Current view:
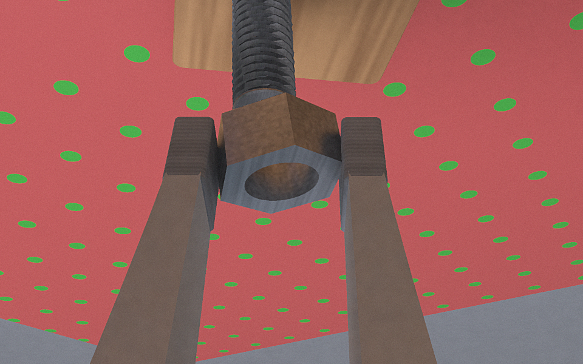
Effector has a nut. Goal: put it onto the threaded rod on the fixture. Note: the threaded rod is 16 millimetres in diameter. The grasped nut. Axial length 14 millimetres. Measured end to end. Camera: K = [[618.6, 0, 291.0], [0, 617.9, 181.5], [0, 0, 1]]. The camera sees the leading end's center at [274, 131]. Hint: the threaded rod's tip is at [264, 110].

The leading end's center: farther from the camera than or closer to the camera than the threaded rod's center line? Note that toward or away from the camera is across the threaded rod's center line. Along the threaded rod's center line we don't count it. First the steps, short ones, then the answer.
Leading end at [274, 131], threaded rod at [264, 110]
Gap along the axis ≈ 8.1 mm
Pushed straight on, it lands at [272, 103]
Its miss has a component of 6.9 px closer to the camera
Scale that way ≈ 2.51 px/mm
Offset = 6.9 / 2.51 = 2.7 mm
=> closer
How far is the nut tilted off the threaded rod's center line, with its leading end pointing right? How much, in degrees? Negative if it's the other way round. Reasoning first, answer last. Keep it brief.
Leading end at [274, 131]
10 mm back along its center line: [279, 168]
If it were straight, that would be at [275, 168]
The difference has a component of 4.3 px right
At about 4.5 px/mm, that's 4.3 / 4.5 = 1.0 mm
Its tail end leans asin(1.0 / 10) = 6° that way, so its leading end points left
=> -6
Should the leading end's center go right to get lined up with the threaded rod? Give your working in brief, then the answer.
Leading end at [274, 131], threaded rod at [264, 110]
Gap along the axis ≈ 8.1 mm
Pushed straight on, it lands at [272, 103]
Its miss has a component of 8.4 px right
Scale that way ≈ 4.19 px/mm
Offset = 8.4 / 4.19 = 2.0 mm
=> no
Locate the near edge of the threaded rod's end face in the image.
[263, 92]
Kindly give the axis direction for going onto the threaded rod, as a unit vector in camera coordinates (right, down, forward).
[-0.05, -0.87, 0.49]
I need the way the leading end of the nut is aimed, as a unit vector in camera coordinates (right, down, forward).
[-0.14, -0.86, 0.49]
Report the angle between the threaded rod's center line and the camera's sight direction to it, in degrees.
54
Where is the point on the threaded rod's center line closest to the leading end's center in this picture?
[265, 138]
